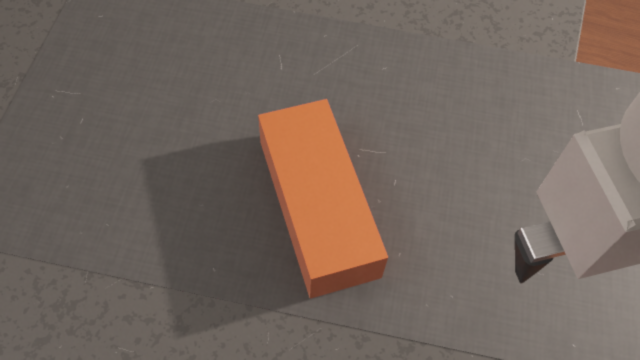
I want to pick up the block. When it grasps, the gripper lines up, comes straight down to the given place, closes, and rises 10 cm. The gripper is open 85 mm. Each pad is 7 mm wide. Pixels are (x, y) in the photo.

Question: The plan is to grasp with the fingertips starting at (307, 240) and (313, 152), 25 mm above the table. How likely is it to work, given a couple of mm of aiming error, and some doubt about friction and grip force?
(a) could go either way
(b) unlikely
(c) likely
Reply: b
